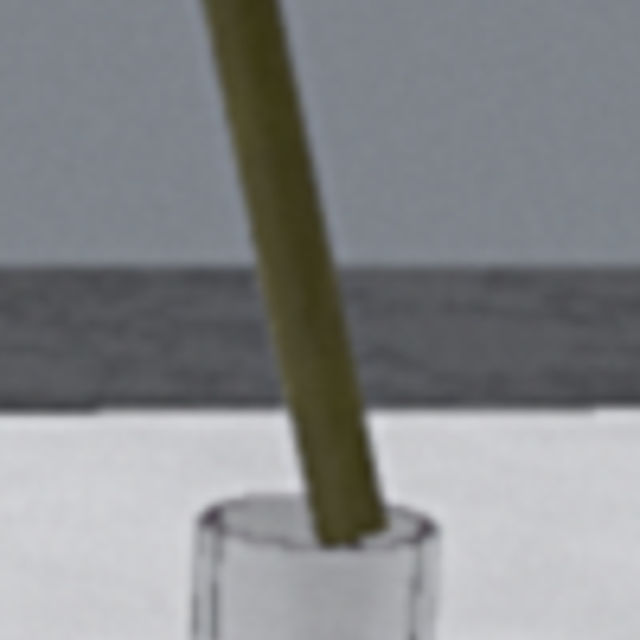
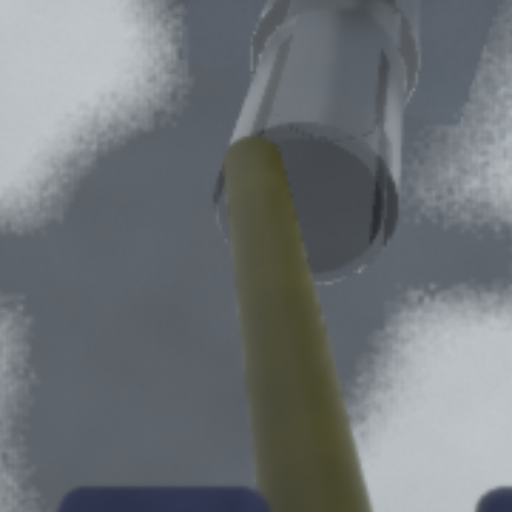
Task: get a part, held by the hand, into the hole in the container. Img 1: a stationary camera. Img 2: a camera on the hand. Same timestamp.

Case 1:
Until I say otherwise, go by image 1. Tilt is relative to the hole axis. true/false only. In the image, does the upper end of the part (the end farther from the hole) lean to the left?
true

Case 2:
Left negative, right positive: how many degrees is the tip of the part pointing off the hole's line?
14.2°

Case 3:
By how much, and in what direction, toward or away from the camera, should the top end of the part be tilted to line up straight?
3.4° away from the camera

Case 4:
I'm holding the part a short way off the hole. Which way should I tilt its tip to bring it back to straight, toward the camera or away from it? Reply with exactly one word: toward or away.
toward

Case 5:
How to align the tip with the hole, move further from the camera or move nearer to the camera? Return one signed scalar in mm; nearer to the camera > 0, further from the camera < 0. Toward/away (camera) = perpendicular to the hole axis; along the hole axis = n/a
-6.5

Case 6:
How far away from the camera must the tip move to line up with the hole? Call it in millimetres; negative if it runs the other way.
6.5

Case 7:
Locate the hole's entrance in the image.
(318, 521)

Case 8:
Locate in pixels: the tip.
(352, 532)

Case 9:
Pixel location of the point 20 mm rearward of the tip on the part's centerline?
(294, 259)

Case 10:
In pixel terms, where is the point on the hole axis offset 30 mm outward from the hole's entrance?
(339, 103)

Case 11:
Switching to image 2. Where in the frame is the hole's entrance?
(305, 207)

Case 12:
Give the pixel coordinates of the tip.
(252, 163)

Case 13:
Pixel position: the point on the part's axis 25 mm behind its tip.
(272, 277)

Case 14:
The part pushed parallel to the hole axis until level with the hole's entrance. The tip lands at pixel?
(253, 159)

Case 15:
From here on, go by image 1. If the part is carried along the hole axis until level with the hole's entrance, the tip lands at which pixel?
(351, 544)

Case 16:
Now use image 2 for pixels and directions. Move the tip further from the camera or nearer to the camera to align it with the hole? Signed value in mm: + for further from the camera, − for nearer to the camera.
3.8

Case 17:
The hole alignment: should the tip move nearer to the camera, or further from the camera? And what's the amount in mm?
3.8 mm further
